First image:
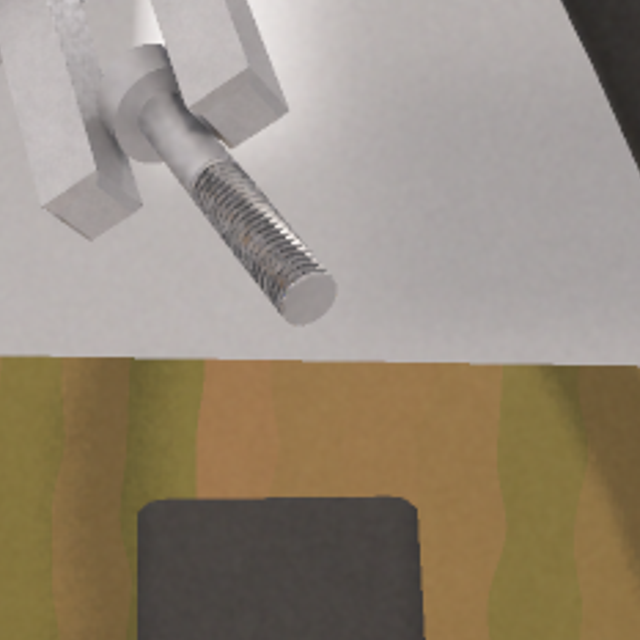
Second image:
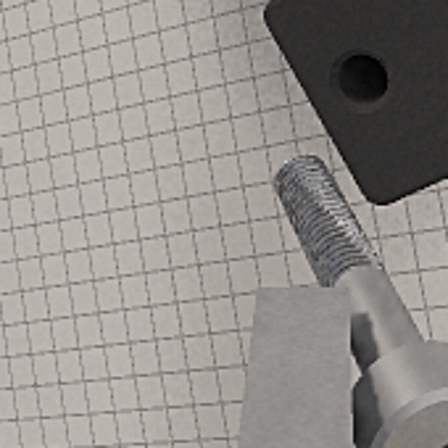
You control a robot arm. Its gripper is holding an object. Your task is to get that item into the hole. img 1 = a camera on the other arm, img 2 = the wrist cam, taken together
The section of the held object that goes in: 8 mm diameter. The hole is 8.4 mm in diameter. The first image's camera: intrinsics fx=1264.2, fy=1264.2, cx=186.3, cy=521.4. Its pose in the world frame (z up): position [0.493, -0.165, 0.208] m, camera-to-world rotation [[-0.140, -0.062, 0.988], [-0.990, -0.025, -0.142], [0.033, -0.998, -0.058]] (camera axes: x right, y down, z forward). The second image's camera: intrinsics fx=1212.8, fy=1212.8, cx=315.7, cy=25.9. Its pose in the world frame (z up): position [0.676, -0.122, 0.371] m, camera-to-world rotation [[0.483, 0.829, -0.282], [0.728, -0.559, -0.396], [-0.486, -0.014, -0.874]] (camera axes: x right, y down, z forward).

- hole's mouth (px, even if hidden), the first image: [305, 537]
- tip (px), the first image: [310, 300]
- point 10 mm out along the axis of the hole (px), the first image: [302, 453]
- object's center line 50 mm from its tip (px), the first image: [153, 104]
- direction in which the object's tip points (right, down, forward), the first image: [0.40, 0.68, -0.61]
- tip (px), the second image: [300, 177]
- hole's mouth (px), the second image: [360, 81]
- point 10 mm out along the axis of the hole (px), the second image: [342, 100]
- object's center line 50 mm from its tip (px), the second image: [428, 424]
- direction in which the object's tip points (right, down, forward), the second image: [-0.27, -0.39, 0.88]
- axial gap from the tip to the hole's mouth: 30.9 mm
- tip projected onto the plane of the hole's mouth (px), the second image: [363, 109]
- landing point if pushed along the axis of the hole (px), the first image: [319, 546]
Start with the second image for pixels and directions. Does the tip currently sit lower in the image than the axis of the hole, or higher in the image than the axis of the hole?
lower
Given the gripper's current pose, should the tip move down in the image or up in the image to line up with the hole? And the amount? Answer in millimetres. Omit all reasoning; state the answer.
up, 4.6 mm
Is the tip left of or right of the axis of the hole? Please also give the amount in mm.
right, 0.5 mm
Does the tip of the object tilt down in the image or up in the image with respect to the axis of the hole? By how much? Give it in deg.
up, 9°
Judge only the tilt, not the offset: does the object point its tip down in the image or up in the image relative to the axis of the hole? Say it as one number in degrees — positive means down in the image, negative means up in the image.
-9
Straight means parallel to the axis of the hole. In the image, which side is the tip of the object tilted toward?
Left
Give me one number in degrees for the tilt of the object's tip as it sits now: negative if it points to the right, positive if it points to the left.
+34°
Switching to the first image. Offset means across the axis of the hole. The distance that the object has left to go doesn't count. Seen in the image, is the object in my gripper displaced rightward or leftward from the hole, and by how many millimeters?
Rightward, 1.5 mm
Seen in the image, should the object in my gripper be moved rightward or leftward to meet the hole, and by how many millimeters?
Leftward, 1.5 mm
